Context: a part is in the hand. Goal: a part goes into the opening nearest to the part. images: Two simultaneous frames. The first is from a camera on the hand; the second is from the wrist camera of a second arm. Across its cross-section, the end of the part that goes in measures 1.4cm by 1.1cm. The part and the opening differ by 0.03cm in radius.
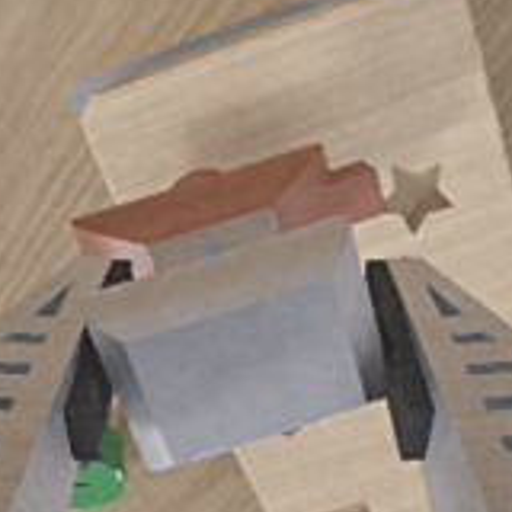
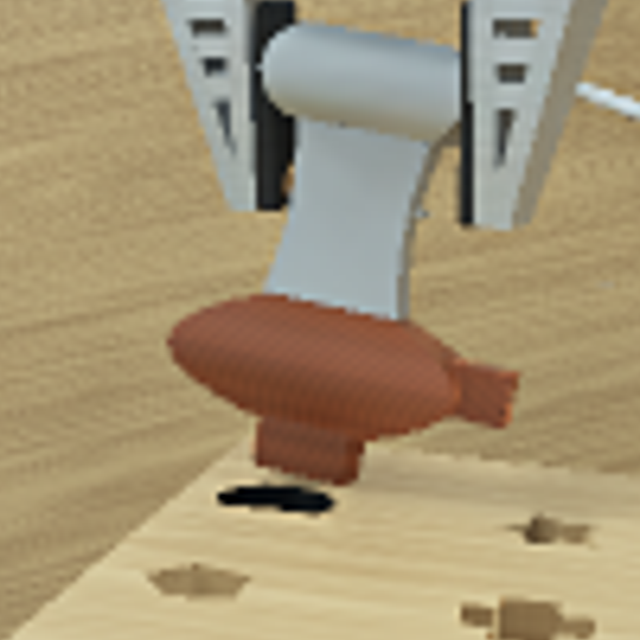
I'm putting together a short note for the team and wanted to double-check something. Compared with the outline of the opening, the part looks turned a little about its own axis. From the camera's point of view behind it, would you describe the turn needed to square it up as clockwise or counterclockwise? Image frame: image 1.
Counterclockwise
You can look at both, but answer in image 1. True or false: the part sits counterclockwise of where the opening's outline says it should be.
False.
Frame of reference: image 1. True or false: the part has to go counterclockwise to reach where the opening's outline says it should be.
True.
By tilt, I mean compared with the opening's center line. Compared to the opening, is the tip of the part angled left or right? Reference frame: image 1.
Left.
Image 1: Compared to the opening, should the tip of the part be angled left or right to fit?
Right.
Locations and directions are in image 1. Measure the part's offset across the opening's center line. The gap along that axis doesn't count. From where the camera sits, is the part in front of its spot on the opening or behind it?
in front
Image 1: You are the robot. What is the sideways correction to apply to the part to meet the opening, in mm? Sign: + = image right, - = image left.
+2.8 mm
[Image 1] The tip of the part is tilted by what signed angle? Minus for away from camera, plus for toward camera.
-7°
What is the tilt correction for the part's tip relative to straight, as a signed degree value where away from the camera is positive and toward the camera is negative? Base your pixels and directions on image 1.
-7°
